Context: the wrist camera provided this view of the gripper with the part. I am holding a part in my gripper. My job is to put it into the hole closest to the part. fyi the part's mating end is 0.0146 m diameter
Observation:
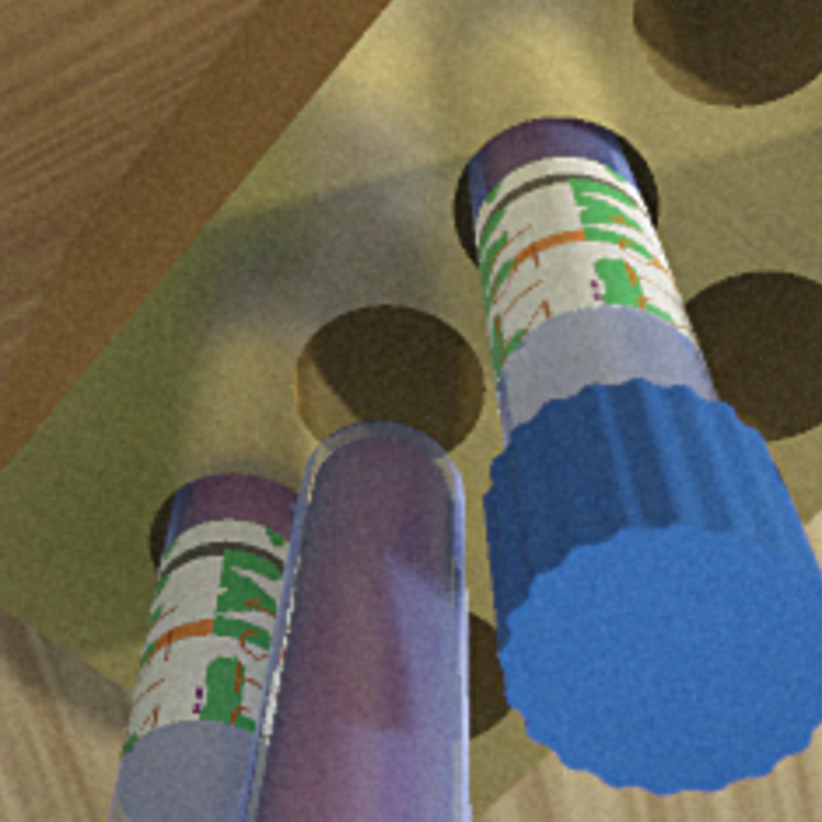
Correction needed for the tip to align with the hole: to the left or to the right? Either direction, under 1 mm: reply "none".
none
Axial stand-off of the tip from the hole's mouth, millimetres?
7.8 mm
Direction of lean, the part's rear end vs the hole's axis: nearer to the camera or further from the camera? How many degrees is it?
Nearer, 6°
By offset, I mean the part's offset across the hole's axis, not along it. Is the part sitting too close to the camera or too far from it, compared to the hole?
Too far
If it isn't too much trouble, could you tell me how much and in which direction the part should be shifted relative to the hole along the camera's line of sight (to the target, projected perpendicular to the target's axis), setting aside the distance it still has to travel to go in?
5.2 mm toward the camera
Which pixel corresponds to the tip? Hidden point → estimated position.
[382, 489]
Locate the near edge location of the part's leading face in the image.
[382, 422]
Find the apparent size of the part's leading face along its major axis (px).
147 px
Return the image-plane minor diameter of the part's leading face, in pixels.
129 px
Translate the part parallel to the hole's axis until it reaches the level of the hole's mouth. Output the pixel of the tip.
[382, 435]
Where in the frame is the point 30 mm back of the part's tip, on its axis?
[361, 732]
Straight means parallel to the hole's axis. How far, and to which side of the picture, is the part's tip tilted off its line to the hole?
3° to the right
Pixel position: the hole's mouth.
[388, 389]
